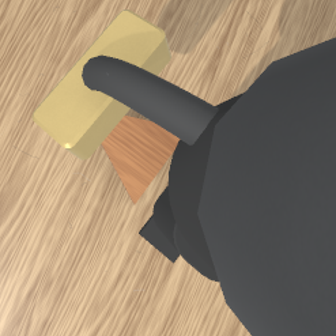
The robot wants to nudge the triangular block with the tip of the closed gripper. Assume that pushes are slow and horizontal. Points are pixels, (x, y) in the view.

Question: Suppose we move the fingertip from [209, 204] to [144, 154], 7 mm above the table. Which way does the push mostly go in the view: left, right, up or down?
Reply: left

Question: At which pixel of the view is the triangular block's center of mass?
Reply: [133, 146]

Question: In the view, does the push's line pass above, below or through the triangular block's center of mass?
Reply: Through it

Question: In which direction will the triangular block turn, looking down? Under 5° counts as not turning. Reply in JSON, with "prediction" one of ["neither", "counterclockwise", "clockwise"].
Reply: {"prediction": "neither"}
